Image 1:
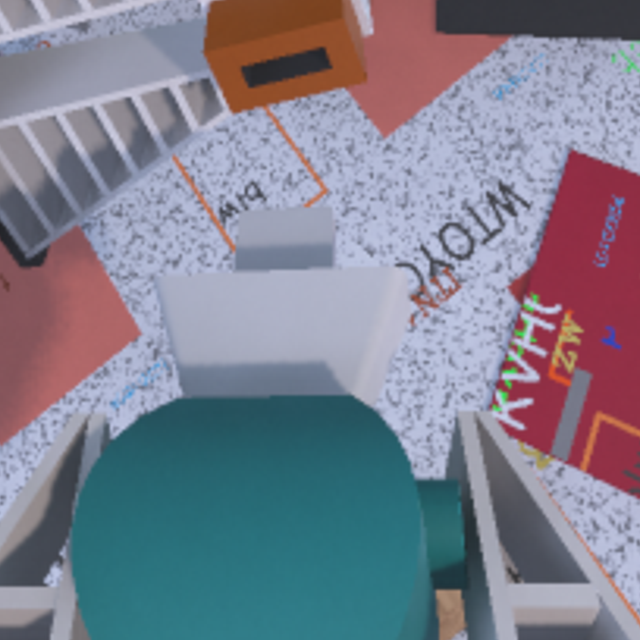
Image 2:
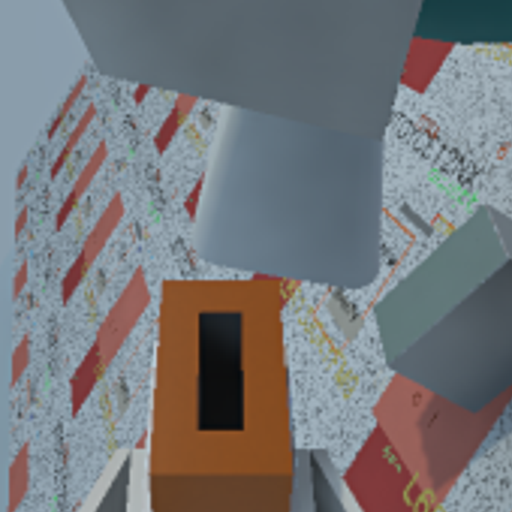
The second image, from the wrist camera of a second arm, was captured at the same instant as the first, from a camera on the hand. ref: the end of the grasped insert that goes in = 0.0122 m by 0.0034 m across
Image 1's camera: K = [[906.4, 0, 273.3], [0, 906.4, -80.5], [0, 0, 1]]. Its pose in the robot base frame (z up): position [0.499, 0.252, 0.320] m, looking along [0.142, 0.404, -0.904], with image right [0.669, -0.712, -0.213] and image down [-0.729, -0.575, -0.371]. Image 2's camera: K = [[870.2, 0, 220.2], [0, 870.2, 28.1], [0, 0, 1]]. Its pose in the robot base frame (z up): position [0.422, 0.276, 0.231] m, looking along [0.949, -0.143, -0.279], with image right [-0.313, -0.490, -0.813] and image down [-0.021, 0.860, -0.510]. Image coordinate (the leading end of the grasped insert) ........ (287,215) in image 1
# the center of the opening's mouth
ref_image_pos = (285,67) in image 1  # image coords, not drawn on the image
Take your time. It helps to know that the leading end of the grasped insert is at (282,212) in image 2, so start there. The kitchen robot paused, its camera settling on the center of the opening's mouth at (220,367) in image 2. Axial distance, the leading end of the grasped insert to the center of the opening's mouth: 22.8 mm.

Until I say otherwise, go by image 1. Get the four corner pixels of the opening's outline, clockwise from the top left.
(239,67), (324,46), (332,68), (248,88)
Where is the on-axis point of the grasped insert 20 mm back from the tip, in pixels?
(279,368)
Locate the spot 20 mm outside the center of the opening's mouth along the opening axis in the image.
(285,170)
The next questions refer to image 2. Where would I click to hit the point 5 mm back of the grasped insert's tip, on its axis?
(290,171)
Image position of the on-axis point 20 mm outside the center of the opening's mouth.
(220,224)
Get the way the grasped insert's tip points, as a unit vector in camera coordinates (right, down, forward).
[-0.08, 0.78, 0.62]
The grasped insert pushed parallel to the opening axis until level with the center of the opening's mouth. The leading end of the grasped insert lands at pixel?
(273,379)
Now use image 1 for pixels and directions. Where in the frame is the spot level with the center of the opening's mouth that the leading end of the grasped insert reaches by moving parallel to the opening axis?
(287,94)
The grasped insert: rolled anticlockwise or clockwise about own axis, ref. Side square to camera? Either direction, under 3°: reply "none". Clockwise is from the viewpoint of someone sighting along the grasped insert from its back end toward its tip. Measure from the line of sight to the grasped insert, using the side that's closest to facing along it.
anticlockwise
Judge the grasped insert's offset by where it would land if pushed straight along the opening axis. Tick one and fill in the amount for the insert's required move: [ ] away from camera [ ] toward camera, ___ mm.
Toward camera, 5.3 mm
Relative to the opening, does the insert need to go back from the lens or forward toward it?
Forward toward the lens, 5.3 mm.
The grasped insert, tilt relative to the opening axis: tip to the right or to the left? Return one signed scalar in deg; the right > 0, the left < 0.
3
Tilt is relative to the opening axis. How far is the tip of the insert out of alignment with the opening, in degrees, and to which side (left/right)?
3 degrees, right
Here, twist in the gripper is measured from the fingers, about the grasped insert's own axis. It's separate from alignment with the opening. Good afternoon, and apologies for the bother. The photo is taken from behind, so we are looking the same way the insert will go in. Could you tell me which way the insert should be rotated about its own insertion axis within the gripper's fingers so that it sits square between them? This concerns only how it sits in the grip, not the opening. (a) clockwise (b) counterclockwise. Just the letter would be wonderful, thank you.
a
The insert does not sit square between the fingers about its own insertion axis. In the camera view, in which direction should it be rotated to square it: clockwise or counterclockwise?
Clockwise
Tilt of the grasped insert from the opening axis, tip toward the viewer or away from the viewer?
toward
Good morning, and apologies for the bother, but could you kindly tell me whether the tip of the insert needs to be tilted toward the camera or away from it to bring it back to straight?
Away
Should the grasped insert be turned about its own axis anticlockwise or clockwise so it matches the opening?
anticlockwise
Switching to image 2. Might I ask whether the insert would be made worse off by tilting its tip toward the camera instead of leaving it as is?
No
